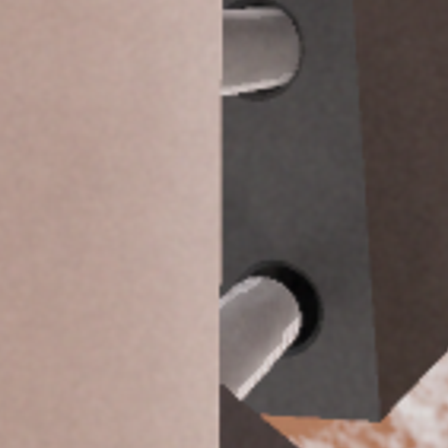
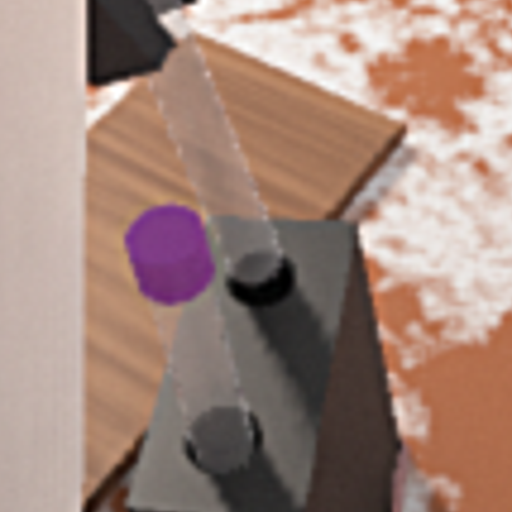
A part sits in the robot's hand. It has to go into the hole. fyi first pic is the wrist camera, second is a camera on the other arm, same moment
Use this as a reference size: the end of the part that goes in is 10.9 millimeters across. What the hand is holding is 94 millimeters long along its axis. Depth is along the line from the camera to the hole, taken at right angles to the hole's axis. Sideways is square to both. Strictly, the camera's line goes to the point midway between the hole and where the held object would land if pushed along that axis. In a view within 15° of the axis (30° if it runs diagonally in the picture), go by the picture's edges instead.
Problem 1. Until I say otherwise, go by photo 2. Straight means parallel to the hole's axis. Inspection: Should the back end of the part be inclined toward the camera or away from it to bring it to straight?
The back end should be inclined 4° toward the camera.

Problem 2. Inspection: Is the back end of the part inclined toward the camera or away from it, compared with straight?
The back end is inclined 4° away from the camera.

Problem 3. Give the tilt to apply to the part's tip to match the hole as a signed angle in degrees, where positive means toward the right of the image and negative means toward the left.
-7°
